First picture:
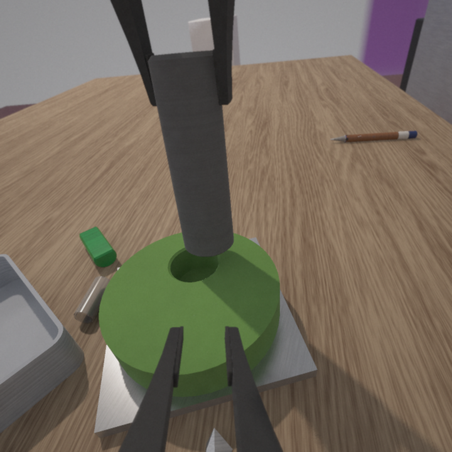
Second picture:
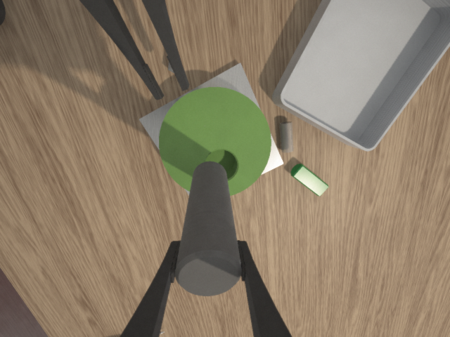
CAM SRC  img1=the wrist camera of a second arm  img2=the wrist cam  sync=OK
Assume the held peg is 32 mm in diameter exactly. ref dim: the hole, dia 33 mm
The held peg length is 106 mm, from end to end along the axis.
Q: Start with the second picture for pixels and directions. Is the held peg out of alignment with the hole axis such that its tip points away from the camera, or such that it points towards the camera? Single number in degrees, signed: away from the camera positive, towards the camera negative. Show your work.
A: If it were straight, the held peg would be seen about 21° from end-on
It's seen about 27° from end-on
Its tail end leans 27 - 21 = 6° away from the camera, so its tip points towards the camera
So: -6
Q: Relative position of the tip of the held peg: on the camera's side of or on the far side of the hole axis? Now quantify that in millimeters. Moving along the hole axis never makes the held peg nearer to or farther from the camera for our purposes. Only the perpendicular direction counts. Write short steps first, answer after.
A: The second picture: tip at [210, 175], hole at [221, 166]
The first picture: tip at [209, 243], hole at [194, 262]
Let g be the gap along the axis, d the offset away from the second picture's camera, and s the offset to the right in the second picture
s ≈ -11.3 mm
In the second picture it looks 8.0 mm out along the axis: 0.31 g + 0.95 d + 0.09 s = 8.0
In the first picture it looks 8.9 mm out along the axis: 0.73 g + 0.59 d + 0.33 s = 8.9
Solving: g = 13.1 mm, d = 5.2 mm
So: far side, 5.2 mm
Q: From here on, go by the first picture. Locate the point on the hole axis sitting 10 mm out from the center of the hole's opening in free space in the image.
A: [191, 251]
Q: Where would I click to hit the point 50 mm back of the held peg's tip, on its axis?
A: [199, 170]
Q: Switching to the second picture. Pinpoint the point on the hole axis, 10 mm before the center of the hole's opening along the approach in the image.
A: [221, 169]
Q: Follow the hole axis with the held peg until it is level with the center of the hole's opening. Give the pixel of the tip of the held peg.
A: [210, 171]
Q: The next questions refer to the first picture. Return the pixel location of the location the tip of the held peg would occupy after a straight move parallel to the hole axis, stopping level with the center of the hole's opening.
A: [212, 258]
